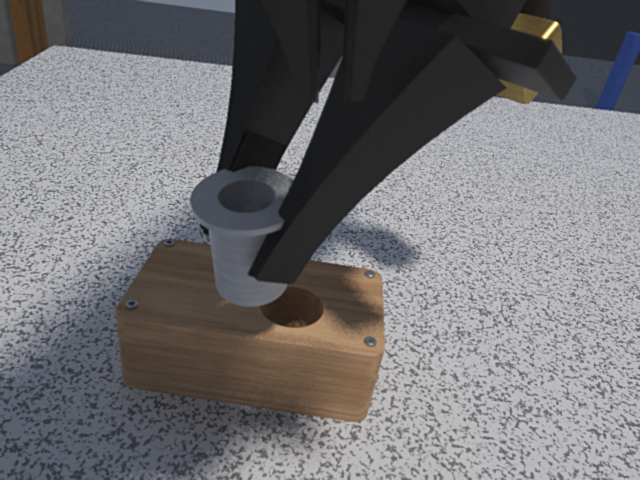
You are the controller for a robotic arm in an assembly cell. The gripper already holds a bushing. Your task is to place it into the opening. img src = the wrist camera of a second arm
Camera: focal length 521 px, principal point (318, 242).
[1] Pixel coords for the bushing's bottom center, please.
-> (252, 280)

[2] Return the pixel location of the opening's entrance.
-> (291, 306)

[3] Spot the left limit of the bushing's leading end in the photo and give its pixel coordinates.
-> (216, 278)

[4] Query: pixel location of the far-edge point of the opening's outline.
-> (292, 286)

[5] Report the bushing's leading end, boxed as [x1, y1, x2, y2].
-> [216, 256, 287, 306]

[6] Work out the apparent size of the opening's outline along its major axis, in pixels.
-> 64 px

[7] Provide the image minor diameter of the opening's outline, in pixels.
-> 41 px

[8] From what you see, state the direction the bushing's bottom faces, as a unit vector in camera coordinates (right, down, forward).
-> [-0.04, 0.76, 0.65]

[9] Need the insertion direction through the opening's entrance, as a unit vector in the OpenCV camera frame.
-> [-0.13, 0.84, 0.53]

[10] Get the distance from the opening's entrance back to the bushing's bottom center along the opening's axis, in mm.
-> 19.8 mm

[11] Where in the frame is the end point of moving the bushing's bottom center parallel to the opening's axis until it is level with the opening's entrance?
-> (248, 325)

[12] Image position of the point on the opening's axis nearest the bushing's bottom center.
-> (297, 262)

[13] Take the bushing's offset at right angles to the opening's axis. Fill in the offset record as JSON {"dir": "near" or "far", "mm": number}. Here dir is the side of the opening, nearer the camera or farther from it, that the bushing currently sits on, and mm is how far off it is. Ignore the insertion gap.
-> {"dir": "near", "mm": 12.8}

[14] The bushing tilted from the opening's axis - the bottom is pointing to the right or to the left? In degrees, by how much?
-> right, 5°

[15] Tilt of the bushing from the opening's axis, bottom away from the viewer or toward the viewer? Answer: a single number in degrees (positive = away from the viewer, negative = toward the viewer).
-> +8

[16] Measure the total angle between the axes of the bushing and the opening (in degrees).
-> 9°

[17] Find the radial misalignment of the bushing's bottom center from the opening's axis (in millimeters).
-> 19.4 mm
